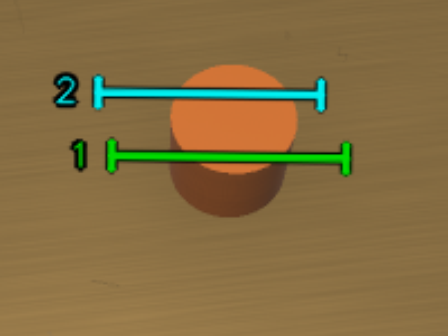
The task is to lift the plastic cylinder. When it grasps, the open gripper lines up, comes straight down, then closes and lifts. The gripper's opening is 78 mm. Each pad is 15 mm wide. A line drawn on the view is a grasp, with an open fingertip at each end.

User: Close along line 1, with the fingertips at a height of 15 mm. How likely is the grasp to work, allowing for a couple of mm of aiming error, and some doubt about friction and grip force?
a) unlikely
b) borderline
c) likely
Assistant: c
